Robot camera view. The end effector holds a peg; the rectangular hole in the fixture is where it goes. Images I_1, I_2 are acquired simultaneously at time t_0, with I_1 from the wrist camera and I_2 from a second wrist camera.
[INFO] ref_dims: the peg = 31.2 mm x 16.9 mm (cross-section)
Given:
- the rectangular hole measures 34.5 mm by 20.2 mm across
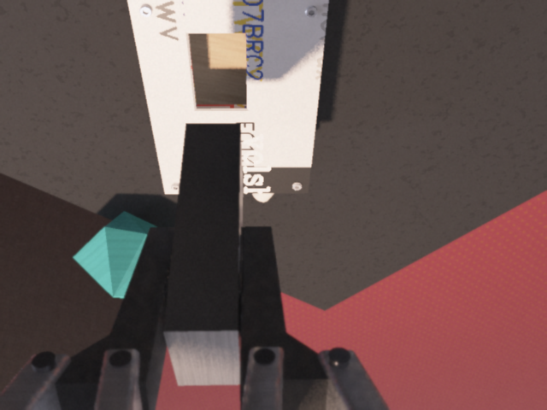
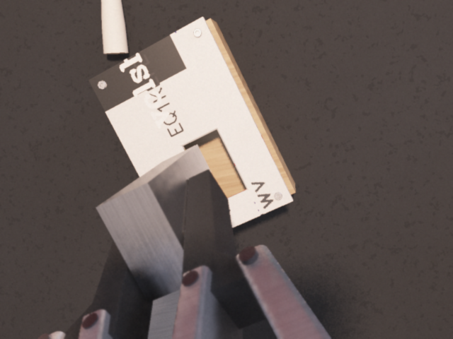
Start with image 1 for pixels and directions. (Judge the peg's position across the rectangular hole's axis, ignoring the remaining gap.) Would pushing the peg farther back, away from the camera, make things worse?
Yes

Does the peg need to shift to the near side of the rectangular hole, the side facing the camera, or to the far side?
near
